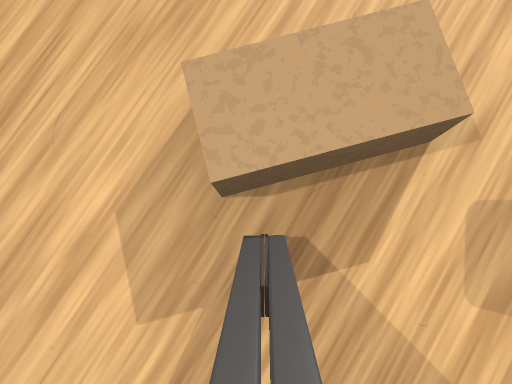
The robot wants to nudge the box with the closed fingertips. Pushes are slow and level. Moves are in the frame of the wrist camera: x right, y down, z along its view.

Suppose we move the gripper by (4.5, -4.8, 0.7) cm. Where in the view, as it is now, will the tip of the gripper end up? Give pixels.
(391, 111)

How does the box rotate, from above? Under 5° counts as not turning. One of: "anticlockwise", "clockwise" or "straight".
anticlockwise

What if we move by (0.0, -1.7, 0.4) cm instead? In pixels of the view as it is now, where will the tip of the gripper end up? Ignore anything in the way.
(263, 199)

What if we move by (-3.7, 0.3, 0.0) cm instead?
(152, 259)

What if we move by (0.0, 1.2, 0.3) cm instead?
(264, 283)
